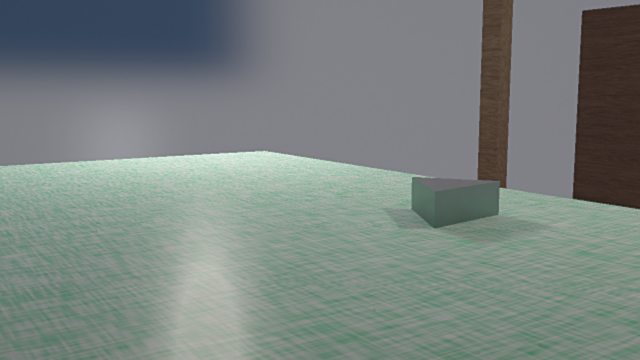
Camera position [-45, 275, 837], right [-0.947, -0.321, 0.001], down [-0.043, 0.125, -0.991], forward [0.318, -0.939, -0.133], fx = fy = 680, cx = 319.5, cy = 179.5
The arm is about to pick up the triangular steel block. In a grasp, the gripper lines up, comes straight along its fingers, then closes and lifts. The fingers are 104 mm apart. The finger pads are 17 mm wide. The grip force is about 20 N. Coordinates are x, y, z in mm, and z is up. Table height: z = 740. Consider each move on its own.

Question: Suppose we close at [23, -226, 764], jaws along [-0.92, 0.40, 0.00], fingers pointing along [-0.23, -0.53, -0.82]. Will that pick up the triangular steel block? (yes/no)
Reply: no

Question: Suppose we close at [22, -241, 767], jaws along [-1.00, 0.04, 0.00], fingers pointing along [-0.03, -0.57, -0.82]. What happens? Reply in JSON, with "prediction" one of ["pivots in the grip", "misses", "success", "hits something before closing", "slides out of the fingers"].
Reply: {"prediction": "slides out of the fingers"}

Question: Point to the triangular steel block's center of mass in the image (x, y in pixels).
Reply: [448, 199]
